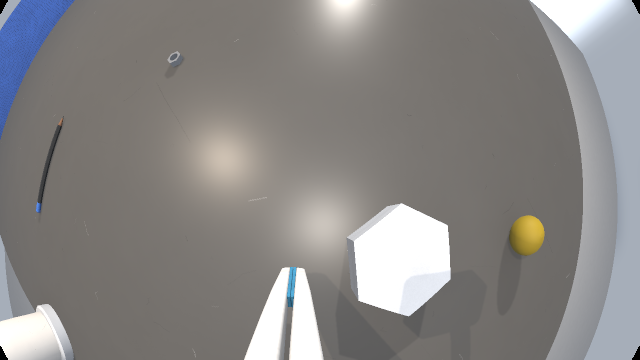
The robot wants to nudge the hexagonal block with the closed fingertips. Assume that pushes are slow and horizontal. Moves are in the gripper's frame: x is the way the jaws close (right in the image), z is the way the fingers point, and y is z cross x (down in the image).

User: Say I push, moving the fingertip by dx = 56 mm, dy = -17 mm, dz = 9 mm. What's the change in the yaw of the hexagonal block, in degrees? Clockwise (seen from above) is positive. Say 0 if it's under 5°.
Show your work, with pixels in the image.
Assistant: The push goes from (293, 272) to (391, 236).
In the image, it goes mostly right.
The center of mass is at (399, 259). Projected to the push's height, it's at (404, 261).
The push's line passes above the center of mass.
Pushing right, above the center of mass, turns it clockwise.
Answer: 19

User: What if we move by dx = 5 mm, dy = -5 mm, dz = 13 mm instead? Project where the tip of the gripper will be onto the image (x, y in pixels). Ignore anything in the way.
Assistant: (302, 251)

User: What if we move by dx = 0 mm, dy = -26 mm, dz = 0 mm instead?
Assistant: (291, 232)

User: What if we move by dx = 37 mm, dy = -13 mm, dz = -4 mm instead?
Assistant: (364, 257)

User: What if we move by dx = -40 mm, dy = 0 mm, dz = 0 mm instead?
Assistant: (224, 267)

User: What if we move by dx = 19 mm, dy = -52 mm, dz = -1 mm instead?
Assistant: (333, 184)

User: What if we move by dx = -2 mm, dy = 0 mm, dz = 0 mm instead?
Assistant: (289, 272)
